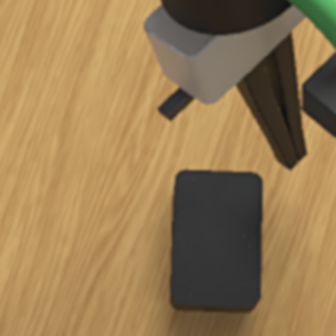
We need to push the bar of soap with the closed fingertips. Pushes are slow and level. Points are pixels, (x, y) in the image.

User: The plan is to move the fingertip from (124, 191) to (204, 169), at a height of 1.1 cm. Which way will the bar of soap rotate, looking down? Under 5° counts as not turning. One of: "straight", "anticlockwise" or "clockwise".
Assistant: clockwise
